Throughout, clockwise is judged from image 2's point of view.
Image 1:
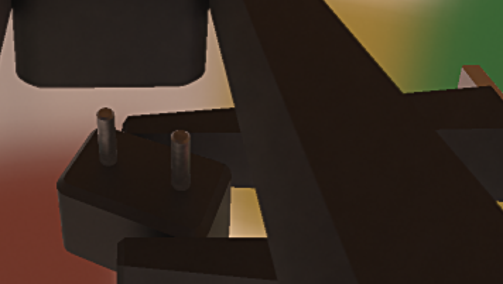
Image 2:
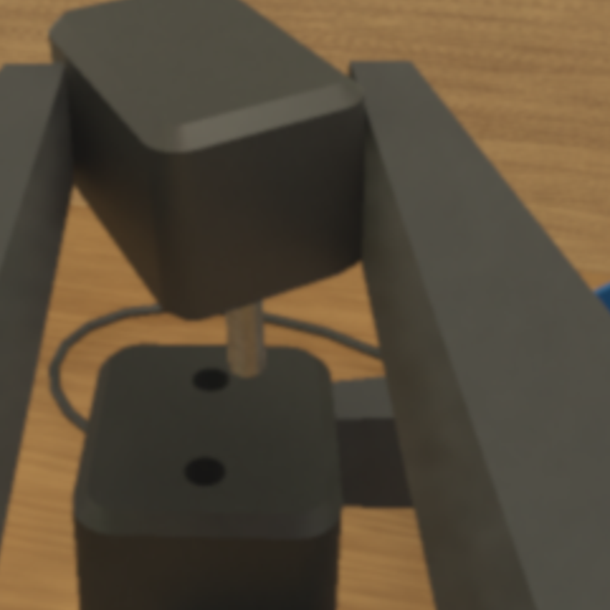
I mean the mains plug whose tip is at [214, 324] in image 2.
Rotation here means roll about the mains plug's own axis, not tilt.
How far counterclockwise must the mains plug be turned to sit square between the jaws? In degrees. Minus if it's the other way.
-24
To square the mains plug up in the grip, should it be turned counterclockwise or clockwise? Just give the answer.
Clockwise
